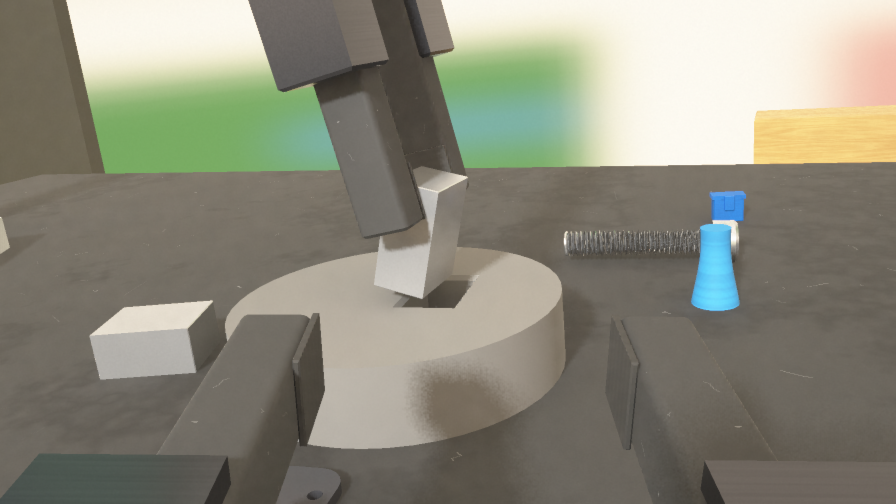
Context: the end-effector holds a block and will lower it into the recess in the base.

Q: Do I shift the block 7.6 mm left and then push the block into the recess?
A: Not yet. That move goes the wrong way. Swing the block's top 14 degrees left and 3 degrees farther from the camera, pivoting on its leading end. Turn it 4 degrees counterclockwise, as seen from its top. Move the block 7.6 mm right. Then guide it straight in.
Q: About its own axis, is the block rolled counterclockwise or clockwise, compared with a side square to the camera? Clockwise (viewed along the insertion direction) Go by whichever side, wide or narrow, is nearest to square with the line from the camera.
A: Clockwise
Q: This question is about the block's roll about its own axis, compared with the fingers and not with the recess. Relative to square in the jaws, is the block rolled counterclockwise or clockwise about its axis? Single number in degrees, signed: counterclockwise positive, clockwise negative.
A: 0
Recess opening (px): (437, 290)
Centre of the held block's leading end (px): (414, 280)
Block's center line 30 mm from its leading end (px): (426, 195)
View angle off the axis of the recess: 71 degrees
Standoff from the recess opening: 4.5 mm
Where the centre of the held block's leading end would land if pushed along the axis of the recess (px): (415, 292)
